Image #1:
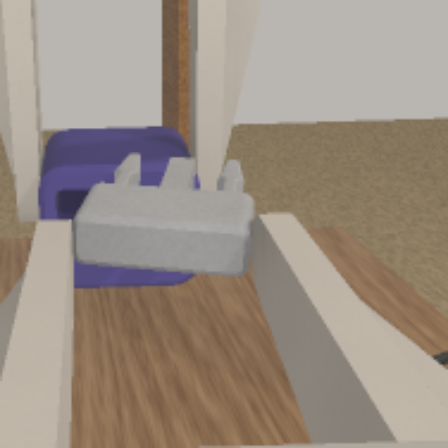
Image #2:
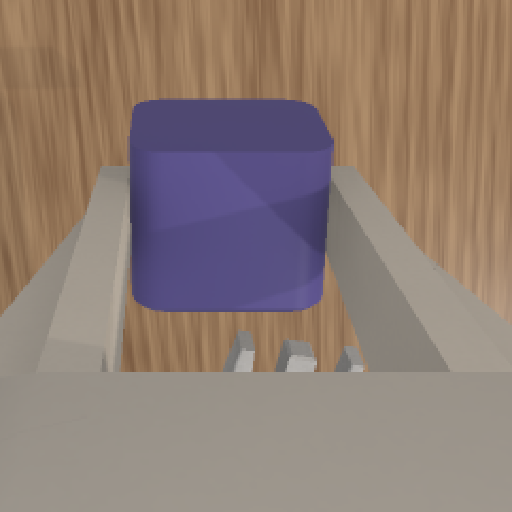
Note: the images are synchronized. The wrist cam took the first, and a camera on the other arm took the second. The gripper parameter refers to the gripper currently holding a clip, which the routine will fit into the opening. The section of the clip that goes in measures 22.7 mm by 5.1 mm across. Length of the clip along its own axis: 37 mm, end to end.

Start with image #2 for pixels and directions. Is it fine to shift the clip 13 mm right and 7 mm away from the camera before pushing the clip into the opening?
Not yet. That move goes the wrong way. Swing the clip's rear end 11 deg right, pivoting on its tip. Twist it 2 deg counterclockwise, as seen from its rear end. Move the clip 13 mm left and 7 mm away from the camera. Then push it straight in.

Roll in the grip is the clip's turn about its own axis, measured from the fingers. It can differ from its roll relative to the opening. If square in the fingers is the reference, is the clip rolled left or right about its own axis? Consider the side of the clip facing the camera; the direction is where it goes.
Right

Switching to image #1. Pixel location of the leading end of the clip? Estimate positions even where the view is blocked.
x=182, y=170

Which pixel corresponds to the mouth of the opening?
x=118, y=204

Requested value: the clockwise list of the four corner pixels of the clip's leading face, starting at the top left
x=128, y=153, x=239, y=160, x=237, y=187, x=128, y=179

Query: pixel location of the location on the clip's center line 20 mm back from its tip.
x=171, y=207

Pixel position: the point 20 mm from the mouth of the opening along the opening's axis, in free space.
x=121, y=243

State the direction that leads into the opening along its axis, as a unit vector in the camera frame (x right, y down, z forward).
[0.00, -0.31, 0.95]

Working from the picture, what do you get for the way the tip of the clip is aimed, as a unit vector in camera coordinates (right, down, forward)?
[0.19, -0.32, 0.93]

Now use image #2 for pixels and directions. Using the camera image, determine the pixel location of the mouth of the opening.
x=224, y=290

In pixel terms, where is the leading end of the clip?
x=300, y=348

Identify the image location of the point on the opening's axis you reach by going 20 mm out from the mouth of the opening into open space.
x=221, y=389

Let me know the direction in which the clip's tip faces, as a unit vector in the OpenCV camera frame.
[0.19, -0.92, -0.34]

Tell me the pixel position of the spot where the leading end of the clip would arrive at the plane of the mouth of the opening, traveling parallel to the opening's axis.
x=302, y=318

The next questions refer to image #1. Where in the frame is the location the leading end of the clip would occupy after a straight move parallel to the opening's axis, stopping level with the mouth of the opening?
x=180, y=161

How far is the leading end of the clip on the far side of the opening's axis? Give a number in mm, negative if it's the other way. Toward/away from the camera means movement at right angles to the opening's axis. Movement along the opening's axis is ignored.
-6
